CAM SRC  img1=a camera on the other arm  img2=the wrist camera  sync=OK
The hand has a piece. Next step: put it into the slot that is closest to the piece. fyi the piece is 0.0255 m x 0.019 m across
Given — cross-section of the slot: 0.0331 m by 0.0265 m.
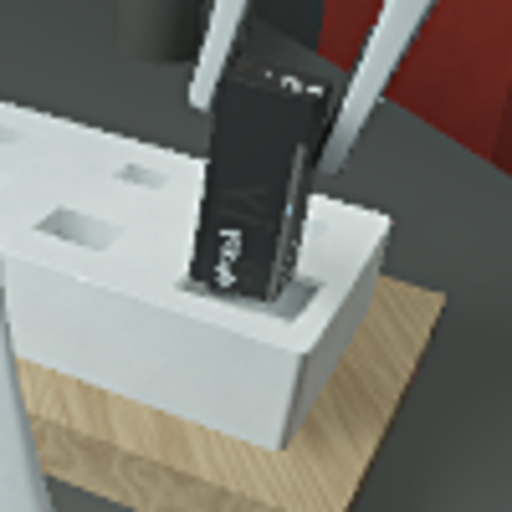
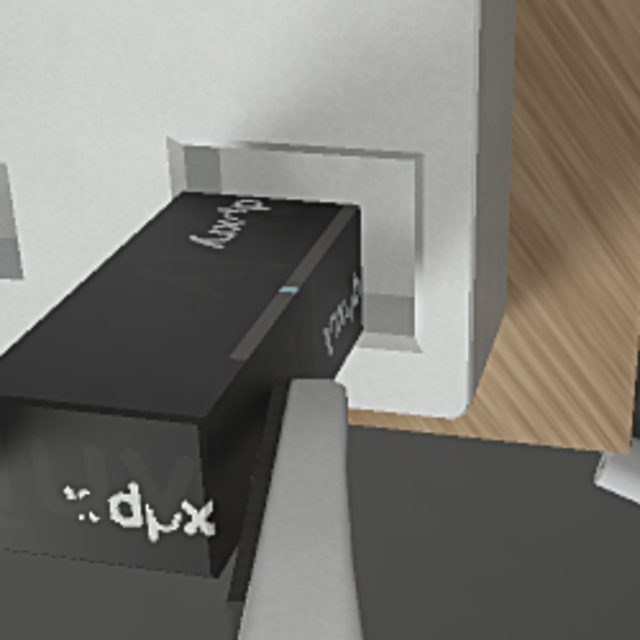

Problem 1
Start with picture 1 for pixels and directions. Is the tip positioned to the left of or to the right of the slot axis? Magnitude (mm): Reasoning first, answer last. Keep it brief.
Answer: Tip at [241, 278], slot at [251, 284]
Gap along the axis ≈ 1.8 mm
Pushed straight in, it lands at [240, 284]
Its miss has a component of 11.0 px to the left
Scale that way ≈ 3.53 px/mm
Offset = 11.0 / 3.53 = 3.1 mm
So: 3.1 mm left

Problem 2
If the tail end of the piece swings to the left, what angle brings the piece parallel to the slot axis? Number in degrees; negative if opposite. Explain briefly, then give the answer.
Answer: Tip at [241, 278]
50 mm back along its center line: [271, 114]
If it were straight, that would be at [271, 114]
The difference has a component of 0.0 px to the right
At about 3.78 px/mm, that's 0.0 / 3.78 = 0.0 mm
Its tail end leans asin(0.0 / 50) = 0° that way
So: 0
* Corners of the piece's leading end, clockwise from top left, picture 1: [213, 253], [291, 278], [271, 305], [189, 278]
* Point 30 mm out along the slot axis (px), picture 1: [269, 189]
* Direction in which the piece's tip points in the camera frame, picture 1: [-0.07, 0.89, 0.45]
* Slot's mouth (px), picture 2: [297, 246]
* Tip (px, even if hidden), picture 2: [274, 260]
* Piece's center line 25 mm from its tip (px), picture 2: [212, 336]
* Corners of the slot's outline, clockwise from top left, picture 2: [178, 148], [411, 164], [411, 341], [193, 320]
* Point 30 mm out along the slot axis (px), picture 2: [224, 338]
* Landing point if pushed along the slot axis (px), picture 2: [278, 255]
